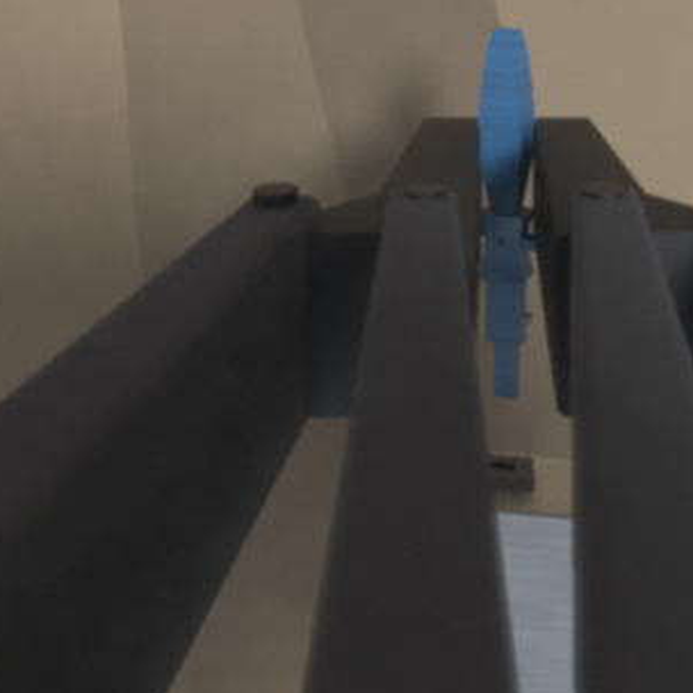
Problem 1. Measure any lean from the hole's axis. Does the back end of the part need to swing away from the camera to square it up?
Yes

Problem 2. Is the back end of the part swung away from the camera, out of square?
No

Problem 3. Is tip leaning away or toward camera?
away

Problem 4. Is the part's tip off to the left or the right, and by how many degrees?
The right, 4°
